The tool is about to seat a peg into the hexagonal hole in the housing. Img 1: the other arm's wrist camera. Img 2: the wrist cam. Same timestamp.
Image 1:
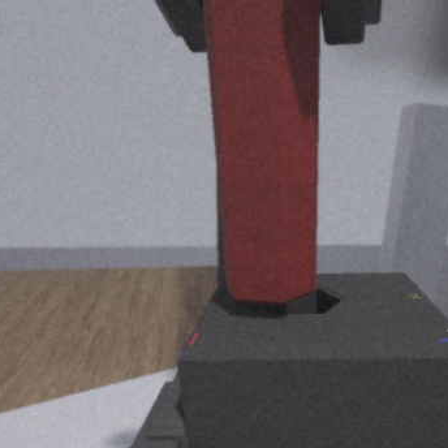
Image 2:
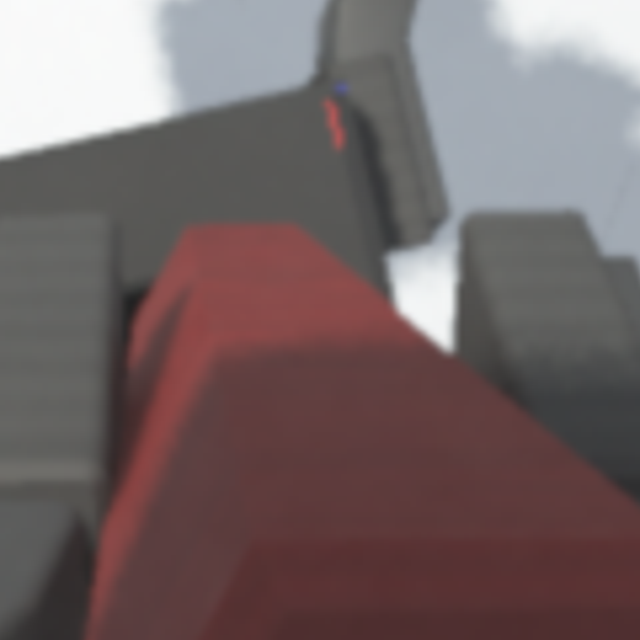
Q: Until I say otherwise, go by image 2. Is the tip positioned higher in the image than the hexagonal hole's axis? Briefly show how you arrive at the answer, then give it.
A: Tip at (242, 317), hexagonal hole at (193, 375)
Gap along the axis ≈ 2.6 mm
Pushed straight in, it lands at (240, 312)
Its miss has a component of 62.2 px toward the top of the picture
Scale that way ≈ 12.86 px/mm
Offset = 62.2 / 12.86 = 4.8 mm
Final answer: yes
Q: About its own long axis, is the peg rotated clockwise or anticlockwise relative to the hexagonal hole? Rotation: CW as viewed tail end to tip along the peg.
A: clockwise
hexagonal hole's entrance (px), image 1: (296, 296)
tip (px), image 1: (270, 291)
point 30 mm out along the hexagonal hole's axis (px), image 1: (295, 120)
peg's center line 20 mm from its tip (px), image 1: (266, 171)
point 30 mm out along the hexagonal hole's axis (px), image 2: (201, 459)
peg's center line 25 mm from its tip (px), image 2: (262, 369)
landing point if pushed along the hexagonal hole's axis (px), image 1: (270, 304)
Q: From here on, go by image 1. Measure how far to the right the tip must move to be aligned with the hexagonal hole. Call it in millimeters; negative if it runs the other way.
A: 4.9
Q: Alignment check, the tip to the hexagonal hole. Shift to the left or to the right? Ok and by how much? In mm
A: 4.9 mm right
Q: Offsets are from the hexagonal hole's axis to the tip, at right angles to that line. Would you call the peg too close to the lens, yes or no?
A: Yes
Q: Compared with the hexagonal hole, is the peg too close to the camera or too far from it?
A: Too close
